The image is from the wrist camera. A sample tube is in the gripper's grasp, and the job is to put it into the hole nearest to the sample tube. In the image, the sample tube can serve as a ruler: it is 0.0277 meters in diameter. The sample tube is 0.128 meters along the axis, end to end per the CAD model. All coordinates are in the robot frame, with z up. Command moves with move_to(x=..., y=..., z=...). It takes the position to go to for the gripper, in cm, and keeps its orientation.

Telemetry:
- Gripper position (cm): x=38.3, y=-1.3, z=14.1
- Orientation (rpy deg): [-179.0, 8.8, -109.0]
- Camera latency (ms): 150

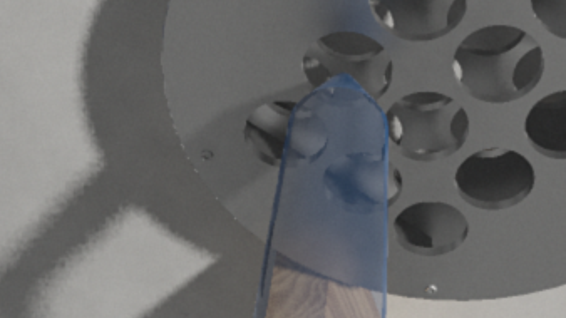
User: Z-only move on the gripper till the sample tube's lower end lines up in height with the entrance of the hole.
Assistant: move_to(x=38.3, y=-1.3, z=13.5)
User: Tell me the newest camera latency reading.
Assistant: 150 ms
